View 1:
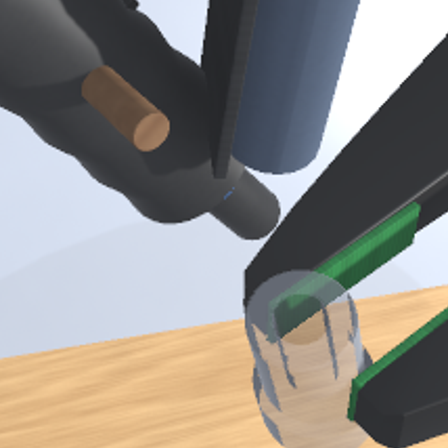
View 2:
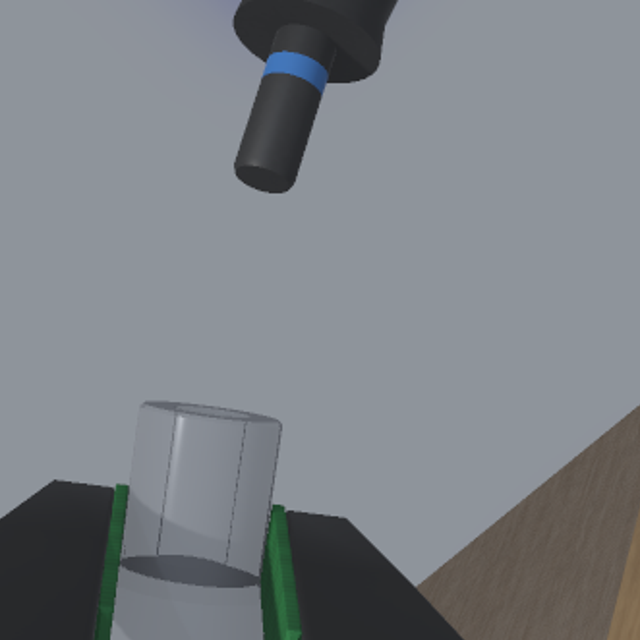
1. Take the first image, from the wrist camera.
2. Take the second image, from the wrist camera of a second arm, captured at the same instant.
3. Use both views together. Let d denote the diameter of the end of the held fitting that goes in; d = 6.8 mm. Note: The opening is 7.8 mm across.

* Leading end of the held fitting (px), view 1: [258, 216]
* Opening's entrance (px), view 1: [300, 317]
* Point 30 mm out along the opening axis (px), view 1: [273, 197]
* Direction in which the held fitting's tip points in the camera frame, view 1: [0.60, 0.50, 0.62]
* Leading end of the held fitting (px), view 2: [262, 179]
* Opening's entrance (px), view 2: [211, 411]
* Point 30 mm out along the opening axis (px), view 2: [250, 129]
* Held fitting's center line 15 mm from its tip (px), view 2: [301, 55]
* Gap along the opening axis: 25 mm
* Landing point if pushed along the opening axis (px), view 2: [230, 413]
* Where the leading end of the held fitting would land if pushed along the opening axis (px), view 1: [282, 314]

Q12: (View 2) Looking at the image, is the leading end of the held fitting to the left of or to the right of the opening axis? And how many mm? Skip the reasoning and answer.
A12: 2 mm right

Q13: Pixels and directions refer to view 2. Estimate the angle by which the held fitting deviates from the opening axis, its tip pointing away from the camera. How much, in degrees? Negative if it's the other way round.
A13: -20

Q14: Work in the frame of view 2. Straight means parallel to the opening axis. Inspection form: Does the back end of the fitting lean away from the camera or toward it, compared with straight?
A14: The back end leans 20° away from the camera.

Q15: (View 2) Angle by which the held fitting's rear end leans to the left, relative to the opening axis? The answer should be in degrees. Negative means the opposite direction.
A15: -9

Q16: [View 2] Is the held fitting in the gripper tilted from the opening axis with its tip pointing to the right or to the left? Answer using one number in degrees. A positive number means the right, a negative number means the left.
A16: -9

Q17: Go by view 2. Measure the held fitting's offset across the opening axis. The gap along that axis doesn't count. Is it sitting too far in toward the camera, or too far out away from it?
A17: Too far out away from it
